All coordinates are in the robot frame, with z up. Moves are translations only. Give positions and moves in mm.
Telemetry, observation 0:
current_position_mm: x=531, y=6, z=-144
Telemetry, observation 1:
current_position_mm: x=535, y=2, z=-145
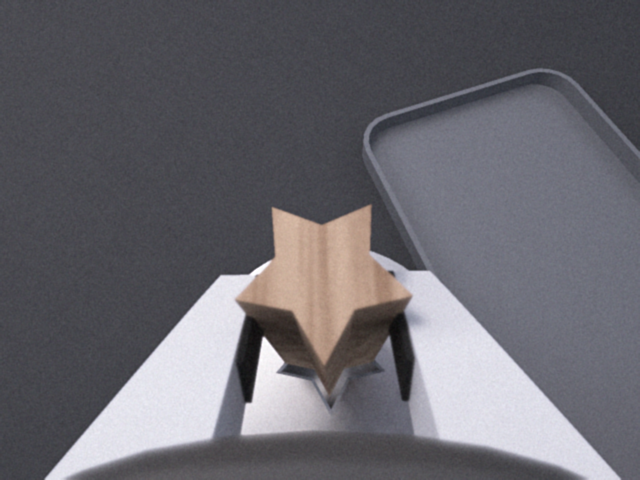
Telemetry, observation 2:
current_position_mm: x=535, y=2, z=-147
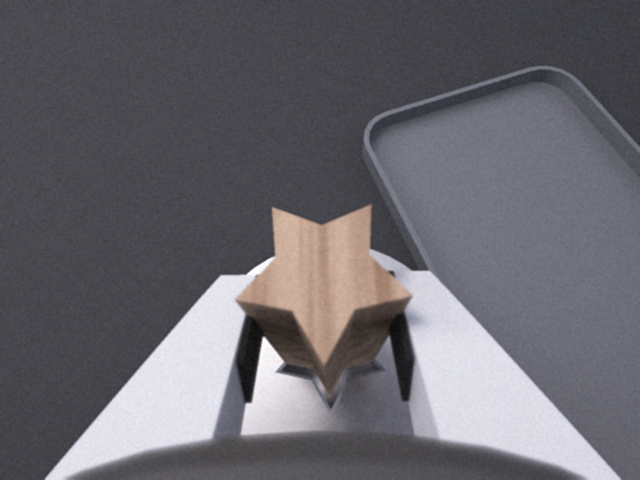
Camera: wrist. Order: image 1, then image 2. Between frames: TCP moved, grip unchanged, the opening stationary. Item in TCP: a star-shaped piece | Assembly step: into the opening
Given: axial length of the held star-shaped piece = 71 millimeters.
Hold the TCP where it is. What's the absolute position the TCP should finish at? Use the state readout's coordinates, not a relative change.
x=535, y=2, z=-147
